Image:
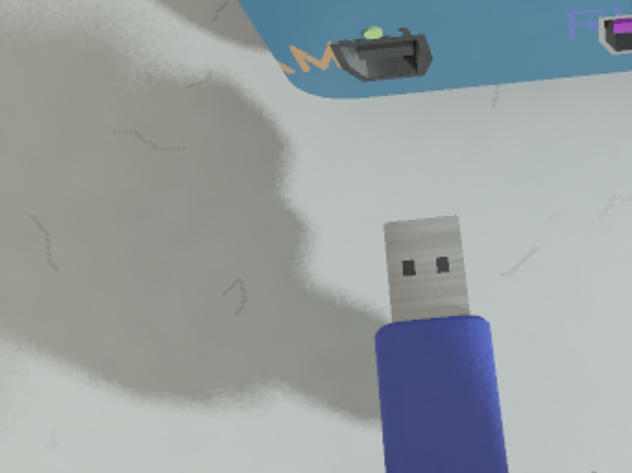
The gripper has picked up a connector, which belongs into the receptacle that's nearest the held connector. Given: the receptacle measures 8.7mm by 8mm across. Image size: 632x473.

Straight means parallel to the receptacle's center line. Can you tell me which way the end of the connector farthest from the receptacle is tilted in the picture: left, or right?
Right
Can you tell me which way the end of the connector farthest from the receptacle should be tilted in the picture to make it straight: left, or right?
Left
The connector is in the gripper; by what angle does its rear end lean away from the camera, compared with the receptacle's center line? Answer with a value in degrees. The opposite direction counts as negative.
-9
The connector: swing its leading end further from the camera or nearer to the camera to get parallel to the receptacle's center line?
Nearer
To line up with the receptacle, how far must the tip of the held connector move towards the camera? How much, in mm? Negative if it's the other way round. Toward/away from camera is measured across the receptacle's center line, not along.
-1.2
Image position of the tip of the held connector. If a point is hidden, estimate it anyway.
(422, 233)
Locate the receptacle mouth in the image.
(385, 59)
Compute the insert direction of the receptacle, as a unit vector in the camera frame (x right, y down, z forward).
[-0.05, -0.97, 0.24]
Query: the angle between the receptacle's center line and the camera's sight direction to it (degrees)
63°
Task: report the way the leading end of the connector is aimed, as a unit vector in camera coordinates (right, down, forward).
[-0.10, -0.92, 0.38]
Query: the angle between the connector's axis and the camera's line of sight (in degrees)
63°
